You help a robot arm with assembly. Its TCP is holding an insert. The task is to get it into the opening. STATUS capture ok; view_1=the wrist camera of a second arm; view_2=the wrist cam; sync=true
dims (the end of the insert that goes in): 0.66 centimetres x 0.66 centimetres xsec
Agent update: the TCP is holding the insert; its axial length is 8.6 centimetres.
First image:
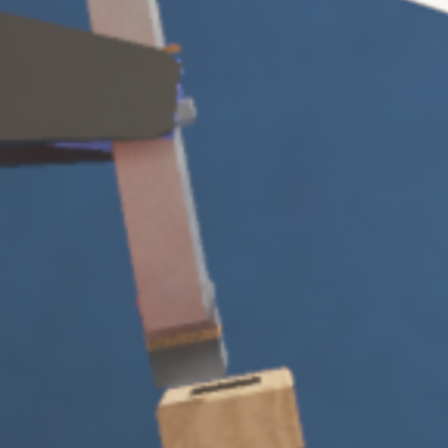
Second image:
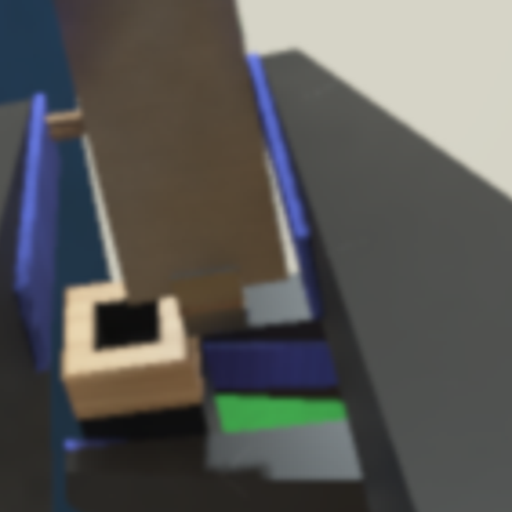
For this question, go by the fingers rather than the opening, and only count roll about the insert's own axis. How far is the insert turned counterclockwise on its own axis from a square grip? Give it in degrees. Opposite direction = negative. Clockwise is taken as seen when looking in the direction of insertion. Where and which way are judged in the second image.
-3
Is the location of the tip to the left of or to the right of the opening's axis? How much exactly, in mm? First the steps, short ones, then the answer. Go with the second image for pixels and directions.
Tip at x=215, y=311, opening at x=126, y=322
Gap along the axis ≈ 2.2 mm
Pushed straight in, it lands at x=218, y=326
Its miss has a component of 89.1 px right
Scale that way ≈ 9.77 px/mm
Offset = 89.1 / 9.77 = 9.1 mm
Answer: 9.1 mm right
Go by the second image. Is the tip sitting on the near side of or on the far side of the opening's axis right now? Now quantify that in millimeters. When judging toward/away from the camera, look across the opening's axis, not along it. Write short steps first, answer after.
The second image: tip at x=215, y=311, opening at x=126, y=322
The first image: tip at x=192, y=378, opening at x=225, y=386
Let g be the gap along the axis, d the offset away from the second image's camera, and s the offset to the right in the second image
s ≈ 9.1 mm
In the second image it looks -1.3 mm out along the axis: 0.71 g + 0.71 d - 0.03 s = -1.3
In the first image it looks -2.8 mm across the axis (right is positive): 1.0 d + 0.09 s = -2.8
Solving: g = 2.2 mm, d = -3.6 mm
Answer: 3.6 mm to the near side
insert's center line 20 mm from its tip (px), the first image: x=153, y=165
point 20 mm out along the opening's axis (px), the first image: x=188, y=187
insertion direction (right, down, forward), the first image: [0.18, 0.98, 0.12]
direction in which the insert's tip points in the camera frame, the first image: [0.18, 0.98, 0.12]
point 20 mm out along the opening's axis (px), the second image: x=87, y=178
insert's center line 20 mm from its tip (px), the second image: x=182, y=163
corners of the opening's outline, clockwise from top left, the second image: x=93, y=303, x=158, y=294, x=160, y=342, x=93, y=351
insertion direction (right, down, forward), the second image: [0.15, 0.83, 0.54]
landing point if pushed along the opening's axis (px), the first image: x=197, y=402
